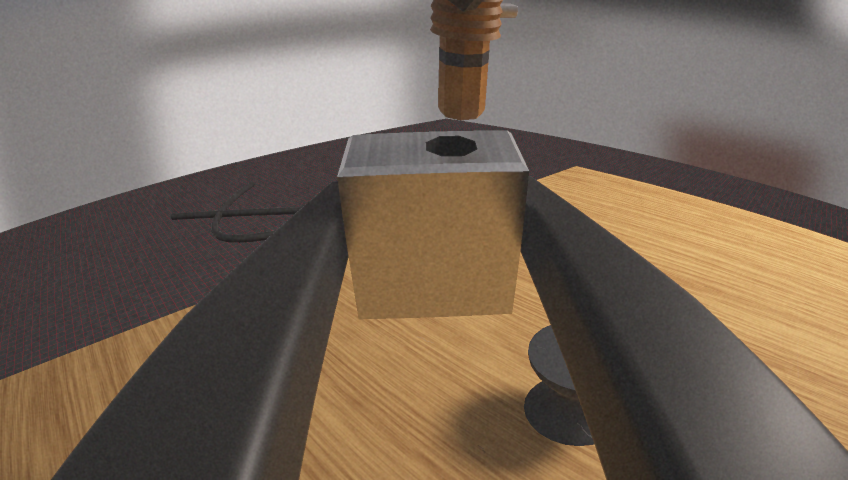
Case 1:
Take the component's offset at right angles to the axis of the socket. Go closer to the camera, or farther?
Closer.
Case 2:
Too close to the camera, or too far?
Too far.
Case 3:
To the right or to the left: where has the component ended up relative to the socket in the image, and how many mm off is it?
To the right, 2.1 mm
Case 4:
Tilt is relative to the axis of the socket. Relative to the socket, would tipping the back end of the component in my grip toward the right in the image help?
No
